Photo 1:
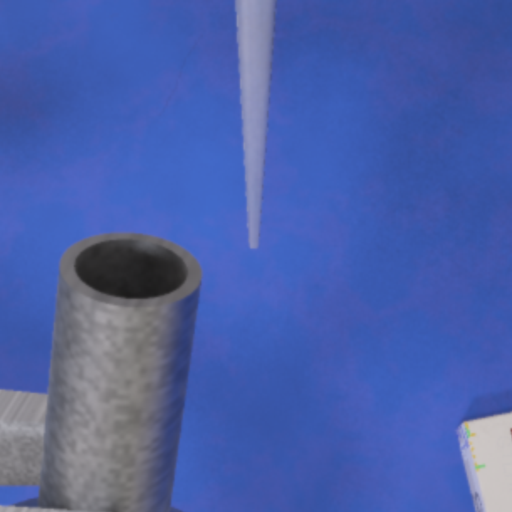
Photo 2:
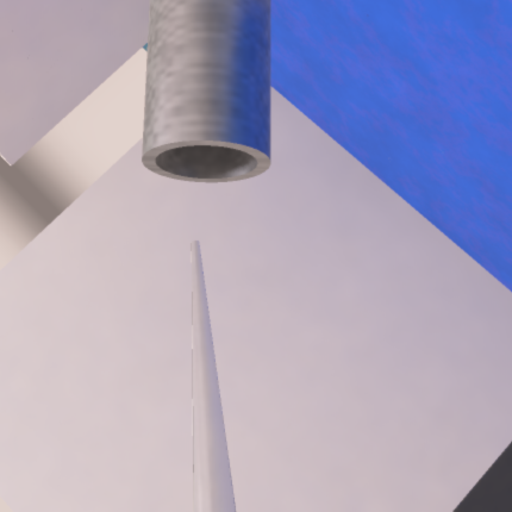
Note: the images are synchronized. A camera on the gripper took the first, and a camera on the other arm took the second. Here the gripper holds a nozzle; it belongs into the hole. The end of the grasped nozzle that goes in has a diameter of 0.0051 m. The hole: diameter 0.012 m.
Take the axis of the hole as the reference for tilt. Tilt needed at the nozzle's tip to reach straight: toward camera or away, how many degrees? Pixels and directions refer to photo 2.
Toward, 8.6°
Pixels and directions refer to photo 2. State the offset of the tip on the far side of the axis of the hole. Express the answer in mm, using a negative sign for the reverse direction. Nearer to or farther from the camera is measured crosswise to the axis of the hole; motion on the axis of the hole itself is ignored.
13
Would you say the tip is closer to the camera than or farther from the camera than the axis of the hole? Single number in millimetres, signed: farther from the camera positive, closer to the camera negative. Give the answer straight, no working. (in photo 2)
13
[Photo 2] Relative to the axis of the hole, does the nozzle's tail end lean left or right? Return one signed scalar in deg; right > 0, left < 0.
5.4
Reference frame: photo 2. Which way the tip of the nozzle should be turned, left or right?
It should be turned to the right.
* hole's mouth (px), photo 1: [131, 267]
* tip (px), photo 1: [254, 246]
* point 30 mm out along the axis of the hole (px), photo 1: [161, 1]
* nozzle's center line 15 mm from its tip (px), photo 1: [255, 105]
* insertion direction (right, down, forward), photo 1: [-0.15, 0.93, 0.35]
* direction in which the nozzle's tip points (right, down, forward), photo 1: [-0.02, 0.97, 0.24]
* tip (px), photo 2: [195, 242]
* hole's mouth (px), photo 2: [206, 162]
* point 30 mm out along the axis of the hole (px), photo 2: [199, 429]
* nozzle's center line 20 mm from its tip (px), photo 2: [206, 397]
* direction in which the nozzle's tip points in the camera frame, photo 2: [-0.10, -0.90, 0.43]
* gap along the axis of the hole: 6 mm
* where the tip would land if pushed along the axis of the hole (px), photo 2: [196, 194]
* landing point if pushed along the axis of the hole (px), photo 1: [245, 300]
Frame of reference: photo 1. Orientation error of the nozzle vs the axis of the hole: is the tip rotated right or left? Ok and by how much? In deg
7.3 degrees right
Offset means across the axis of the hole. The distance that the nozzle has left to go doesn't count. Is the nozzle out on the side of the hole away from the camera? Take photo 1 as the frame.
No
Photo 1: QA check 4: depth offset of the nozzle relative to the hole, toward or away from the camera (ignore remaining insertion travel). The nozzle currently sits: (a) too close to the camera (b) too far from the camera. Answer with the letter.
a
